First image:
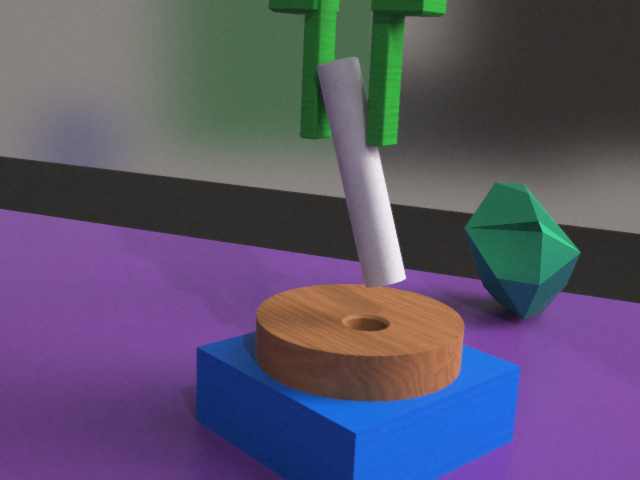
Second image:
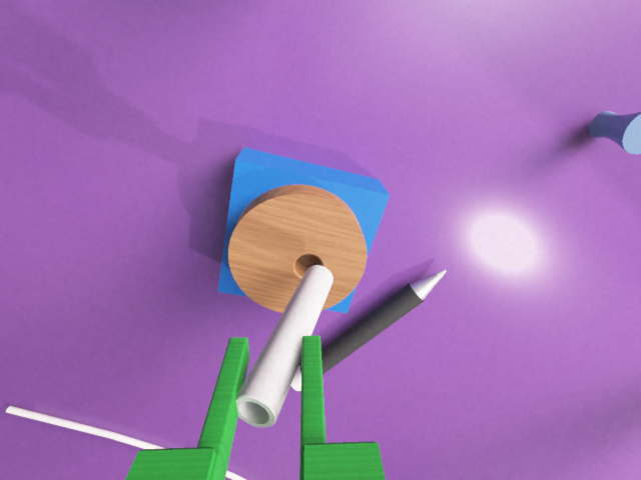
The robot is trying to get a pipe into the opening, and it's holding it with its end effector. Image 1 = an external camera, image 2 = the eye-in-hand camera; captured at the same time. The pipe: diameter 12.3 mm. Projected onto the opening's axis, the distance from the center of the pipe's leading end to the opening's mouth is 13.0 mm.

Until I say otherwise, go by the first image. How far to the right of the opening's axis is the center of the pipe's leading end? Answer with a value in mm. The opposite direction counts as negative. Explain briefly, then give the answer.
Tip at [385, 282], opening at [365, 322]
Gap along the axis ≈ 13.0 mm
Pushed straight in, it lands at [382, 323]
Its miss has a component of 16.9 px right
Scale that way ≈ 3.34 px/mm
Offset = 16.9 / 3.34 = 5.1 mm
Final answer: 5.1
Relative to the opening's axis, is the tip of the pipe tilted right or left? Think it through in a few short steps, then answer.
Tip at [385, 282]
50 mm back along its center line: [349, 116]
If it were straight, that would be at [396, 112]
The difference has a component of 47.8 px left
At about 3.5 px/mm, that's 47.8 / 3.5 = 13.7 mm
Its rear end leans asin(13.7 / 50) = 16° that way, so its tip points right
Final answer: Right
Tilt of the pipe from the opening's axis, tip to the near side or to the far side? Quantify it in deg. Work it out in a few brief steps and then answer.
If it were straight, the pipe would be seen about 73° from end-on
It's seen about 81° from end-on
Its rear end leans 81 - 73 = 8° to the far side, so its tip points to the near side
Final answer: 8° to the near side
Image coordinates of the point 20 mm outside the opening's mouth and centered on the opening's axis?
[369, 258]
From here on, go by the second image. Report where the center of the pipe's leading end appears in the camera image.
[319, 277]
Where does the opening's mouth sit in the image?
[308, 267]
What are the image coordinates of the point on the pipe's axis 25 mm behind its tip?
[301, 314]
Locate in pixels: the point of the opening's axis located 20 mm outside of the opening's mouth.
[309, 292]
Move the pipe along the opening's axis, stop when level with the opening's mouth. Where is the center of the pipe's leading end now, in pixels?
[317, 262]
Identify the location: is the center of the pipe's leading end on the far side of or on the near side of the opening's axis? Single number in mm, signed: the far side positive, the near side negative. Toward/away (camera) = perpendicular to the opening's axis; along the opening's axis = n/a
-2.4
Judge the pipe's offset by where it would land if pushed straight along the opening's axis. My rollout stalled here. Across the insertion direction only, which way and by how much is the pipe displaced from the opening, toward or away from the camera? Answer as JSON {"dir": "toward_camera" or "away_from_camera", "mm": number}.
{"dir": "toward_camera", "mm": 2.4}
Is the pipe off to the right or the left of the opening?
It's off to the right.
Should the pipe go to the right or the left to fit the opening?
It should go to the left.
